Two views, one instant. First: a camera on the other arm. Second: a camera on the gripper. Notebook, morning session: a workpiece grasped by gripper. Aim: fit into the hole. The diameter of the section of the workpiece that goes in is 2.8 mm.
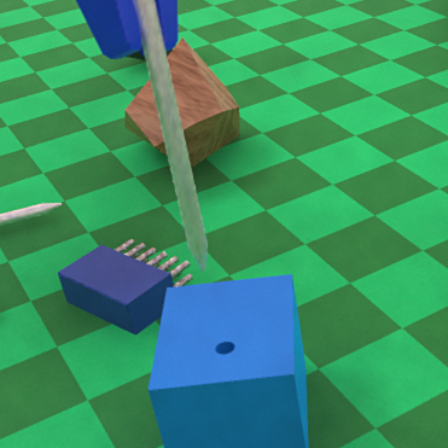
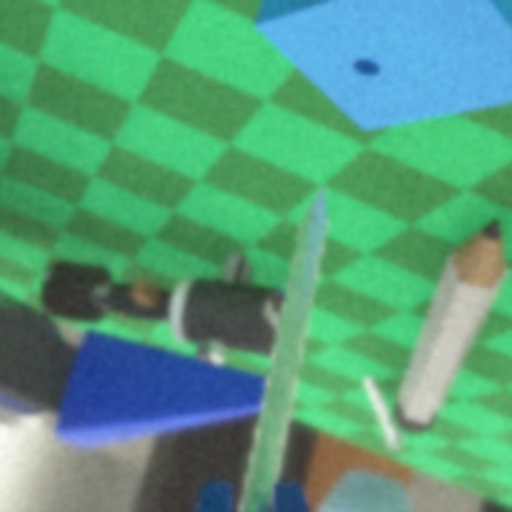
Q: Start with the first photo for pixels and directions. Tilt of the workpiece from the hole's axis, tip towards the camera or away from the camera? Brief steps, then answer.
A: Tip at (203, 270)
30 mm back along its center line: (160, 76)
If it were straight, that would be at (163, 83)
The difference has a component of 8.3 px away from the camera
At about 2.85 px/mm, that's 8.3 / 2.85 = 2.9 mm
Its rear end leans asin(2.9 / 30) = 6° that way, so its tip points towards the camera
=> towards
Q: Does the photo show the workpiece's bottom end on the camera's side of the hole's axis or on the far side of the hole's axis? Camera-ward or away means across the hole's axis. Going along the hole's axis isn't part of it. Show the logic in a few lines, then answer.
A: The first photo: tip at (203, 270), hole at (225, 347)
The second photo: tip at (322, 188), hole at (366, 67)
Let g be the gap along the axis, d the offset away from the first photo's camera, and s the offset to the right in the first photo
s ≈ -0.7 mm
In the first photo it looks 11.8 mm out along the axis: 0.78 g + 0.63 d = 11.8
In the second photo it looks 13.6 mm out along the axis: 0.82 g - 0.46 d + 0.34 s = 13.6
Solving: g = 16.2 mm, d = -1.3 mm
=> camera's side
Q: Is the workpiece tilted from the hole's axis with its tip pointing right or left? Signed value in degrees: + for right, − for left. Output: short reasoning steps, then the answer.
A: Tip at (203, 270)
30 mm back along its center line: (160, 76)
If it were straight, that would be at (163, 83)
The difference has a component of 1.9 px left
At about 7.75 px/mm, that's 1.9 / 7.75 = 0.2 mm
Its rear end leans asin(0.2 / 30) = 0° that way
=> 0
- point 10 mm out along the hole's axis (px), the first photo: (214, 298)
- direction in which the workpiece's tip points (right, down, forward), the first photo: [0.11, 0.88, 0.46]
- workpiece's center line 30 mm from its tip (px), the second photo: (263, 470)
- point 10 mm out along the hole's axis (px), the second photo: (348, 140)
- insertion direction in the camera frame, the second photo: [0.30, -0.80, 0.52]
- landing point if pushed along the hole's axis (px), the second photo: (354, 67)
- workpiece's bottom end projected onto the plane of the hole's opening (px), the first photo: (221, 354)
